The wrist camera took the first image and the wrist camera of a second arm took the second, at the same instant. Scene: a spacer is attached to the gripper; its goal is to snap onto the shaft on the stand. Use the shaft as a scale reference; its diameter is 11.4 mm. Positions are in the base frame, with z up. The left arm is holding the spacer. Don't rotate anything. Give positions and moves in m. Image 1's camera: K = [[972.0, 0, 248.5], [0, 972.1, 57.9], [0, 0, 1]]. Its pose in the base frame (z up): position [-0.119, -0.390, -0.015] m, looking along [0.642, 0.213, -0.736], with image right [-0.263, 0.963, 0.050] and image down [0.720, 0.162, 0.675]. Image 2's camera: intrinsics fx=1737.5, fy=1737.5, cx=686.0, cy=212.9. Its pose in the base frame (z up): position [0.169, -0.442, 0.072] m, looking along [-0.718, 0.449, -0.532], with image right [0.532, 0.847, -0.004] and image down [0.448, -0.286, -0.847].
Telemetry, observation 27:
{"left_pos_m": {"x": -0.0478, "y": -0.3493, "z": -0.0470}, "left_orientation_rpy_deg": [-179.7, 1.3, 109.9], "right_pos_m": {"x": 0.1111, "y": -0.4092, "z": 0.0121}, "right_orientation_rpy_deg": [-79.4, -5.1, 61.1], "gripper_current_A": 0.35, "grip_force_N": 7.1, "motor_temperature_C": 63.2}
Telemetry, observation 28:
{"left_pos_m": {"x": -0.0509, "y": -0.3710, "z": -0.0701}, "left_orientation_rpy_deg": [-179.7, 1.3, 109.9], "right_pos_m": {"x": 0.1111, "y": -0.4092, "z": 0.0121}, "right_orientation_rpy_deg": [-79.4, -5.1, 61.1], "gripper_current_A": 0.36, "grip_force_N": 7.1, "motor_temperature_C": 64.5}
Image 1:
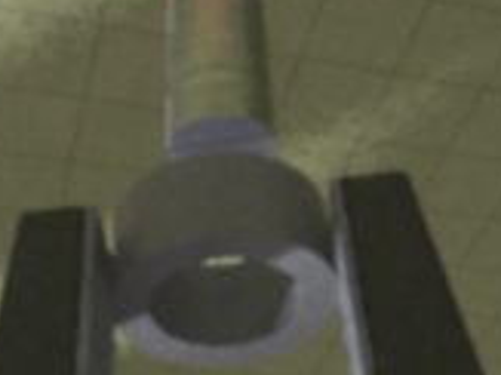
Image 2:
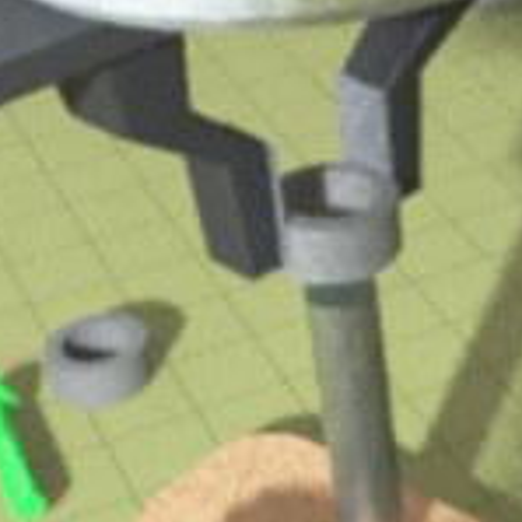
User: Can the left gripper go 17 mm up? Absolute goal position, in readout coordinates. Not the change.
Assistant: {"x": -0.0509, "y": -0.3710, "z": -0.0531}

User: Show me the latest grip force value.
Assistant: 7.1 N

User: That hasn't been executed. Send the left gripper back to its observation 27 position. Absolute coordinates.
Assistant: {"x": -0.0478, "y": -0.3493, "z": -0.0470}
